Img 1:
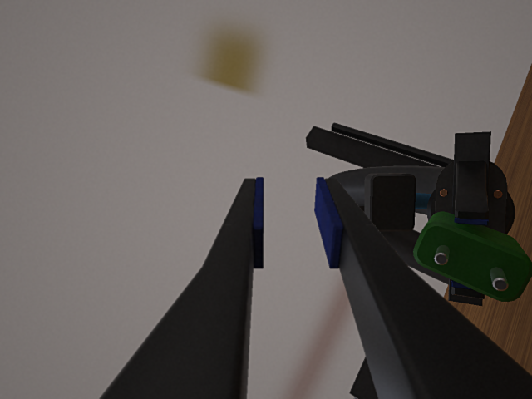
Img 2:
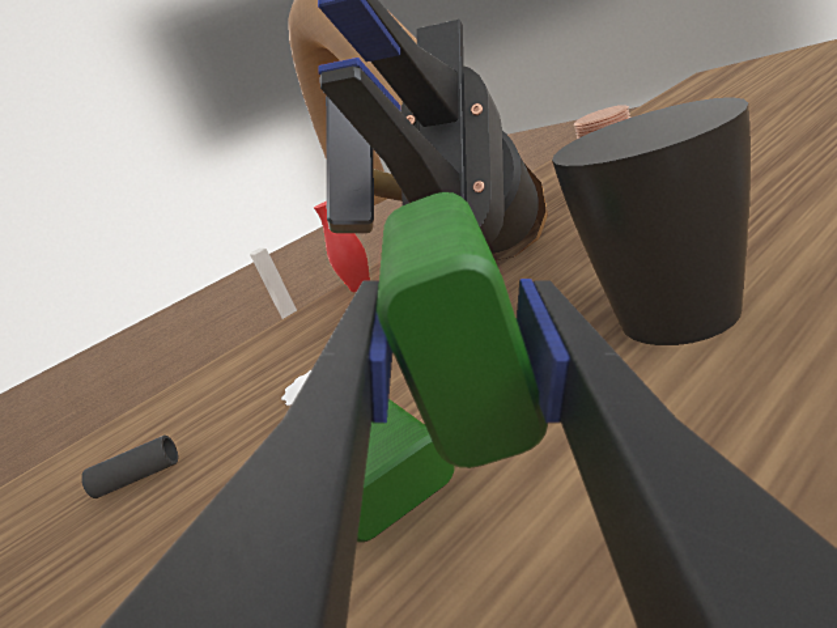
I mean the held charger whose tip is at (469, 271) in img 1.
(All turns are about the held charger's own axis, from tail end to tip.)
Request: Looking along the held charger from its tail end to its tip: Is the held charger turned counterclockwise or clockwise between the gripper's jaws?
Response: Counterclockwise

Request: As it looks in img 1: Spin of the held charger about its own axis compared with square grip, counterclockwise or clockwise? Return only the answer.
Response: Clockwise
